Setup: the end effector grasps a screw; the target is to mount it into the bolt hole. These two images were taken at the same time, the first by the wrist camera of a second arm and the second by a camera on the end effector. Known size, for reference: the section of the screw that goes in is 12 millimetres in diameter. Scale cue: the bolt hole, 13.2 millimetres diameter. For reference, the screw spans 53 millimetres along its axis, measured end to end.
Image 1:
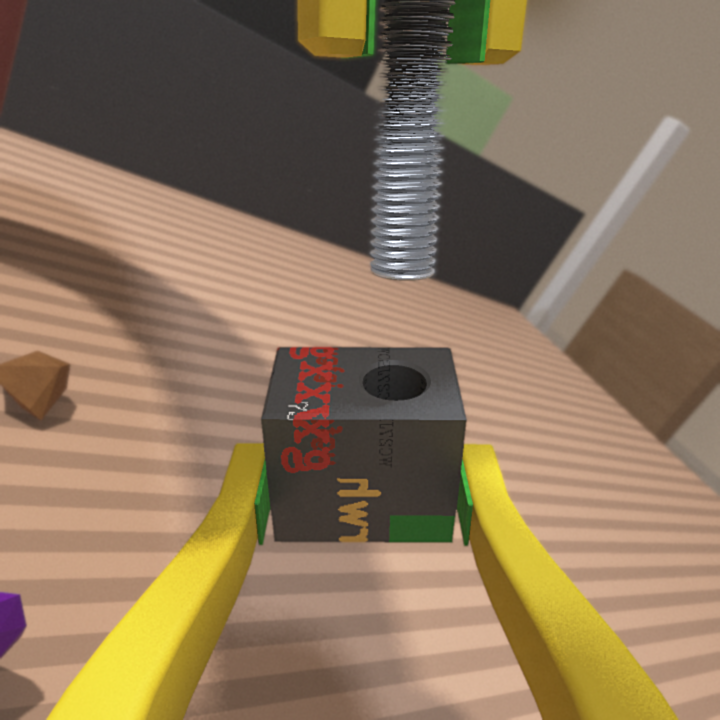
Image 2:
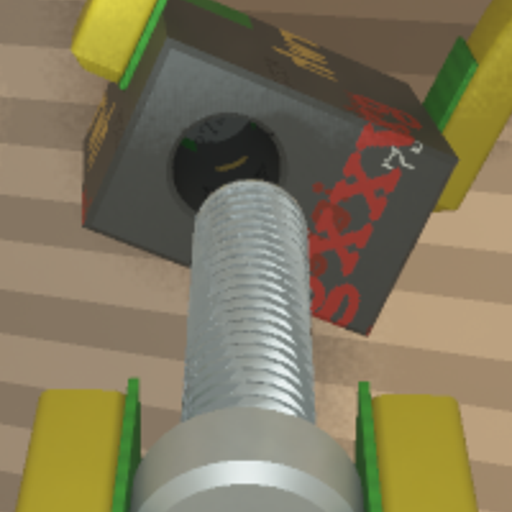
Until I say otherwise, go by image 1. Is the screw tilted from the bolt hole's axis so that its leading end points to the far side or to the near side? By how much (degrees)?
Near side, 10°
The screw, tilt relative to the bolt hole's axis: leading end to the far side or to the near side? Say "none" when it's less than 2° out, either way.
Near side
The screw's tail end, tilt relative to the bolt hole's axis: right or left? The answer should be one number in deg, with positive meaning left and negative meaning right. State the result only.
-1
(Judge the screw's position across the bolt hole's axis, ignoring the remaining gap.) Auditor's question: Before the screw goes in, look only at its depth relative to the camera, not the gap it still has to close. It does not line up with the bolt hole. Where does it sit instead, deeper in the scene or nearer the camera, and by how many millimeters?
Nearer the camera, 2.3 mm
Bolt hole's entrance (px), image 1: (394, 379)
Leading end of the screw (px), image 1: (401, 272)
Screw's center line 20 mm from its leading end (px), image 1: (408, 156)
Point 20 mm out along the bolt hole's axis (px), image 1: (397, 291)
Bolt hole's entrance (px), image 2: (227, 171)
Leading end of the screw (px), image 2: (250, 226)
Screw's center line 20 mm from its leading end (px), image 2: (249, 331)
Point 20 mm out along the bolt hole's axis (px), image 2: (241, 230)
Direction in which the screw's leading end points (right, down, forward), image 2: [0.02, -0.46, 0.89]
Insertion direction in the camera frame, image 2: [-0.08, -0.33, 0.94]
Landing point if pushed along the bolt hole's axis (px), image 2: (231, 152)
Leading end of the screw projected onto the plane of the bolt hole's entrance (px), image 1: (397, 385)
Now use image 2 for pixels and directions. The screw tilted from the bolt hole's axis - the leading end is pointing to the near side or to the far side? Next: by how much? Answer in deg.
Near side, 7°
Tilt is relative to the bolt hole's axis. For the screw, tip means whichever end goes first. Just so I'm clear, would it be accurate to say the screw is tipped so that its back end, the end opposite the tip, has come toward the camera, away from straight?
No
